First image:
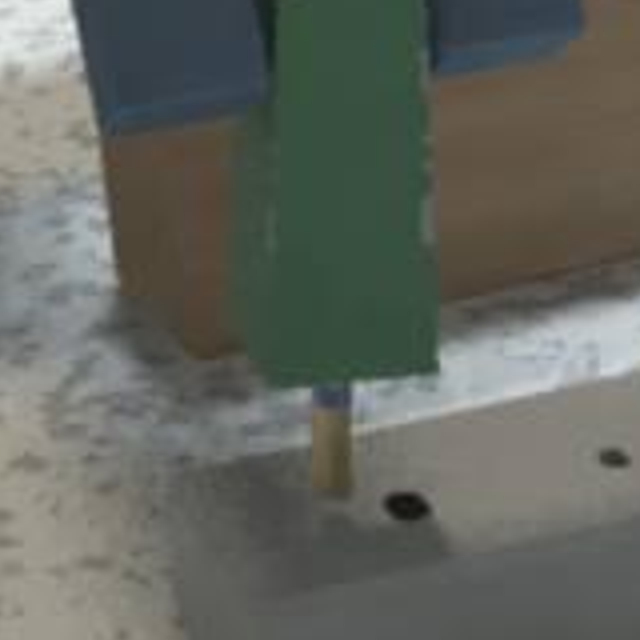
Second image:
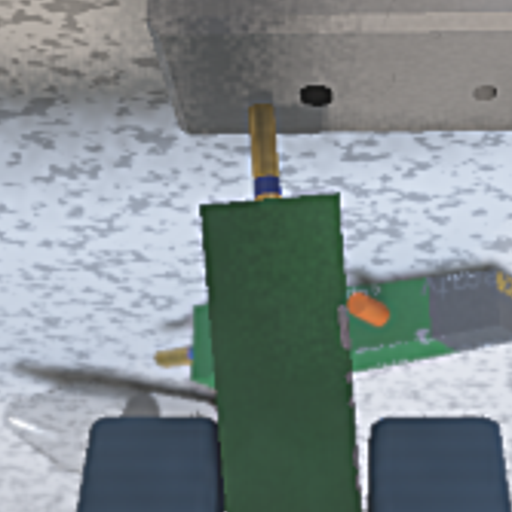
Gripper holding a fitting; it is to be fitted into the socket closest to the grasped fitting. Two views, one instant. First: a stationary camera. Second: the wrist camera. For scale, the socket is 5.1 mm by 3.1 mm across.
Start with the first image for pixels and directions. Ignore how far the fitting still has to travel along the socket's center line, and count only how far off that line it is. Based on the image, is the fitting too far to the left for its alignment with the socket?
Yes
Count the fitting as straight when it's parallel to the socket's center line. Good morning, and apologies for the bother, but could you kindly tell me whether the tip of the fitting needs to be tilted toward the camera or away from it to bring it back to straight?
Away
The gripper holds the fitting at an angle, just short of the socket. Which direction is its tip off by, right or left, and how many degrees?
Left, 5 degrees
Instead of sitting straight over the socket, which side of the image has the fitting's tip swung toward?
Left
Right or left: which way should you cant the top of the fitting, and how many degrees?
Left, 5 degrees
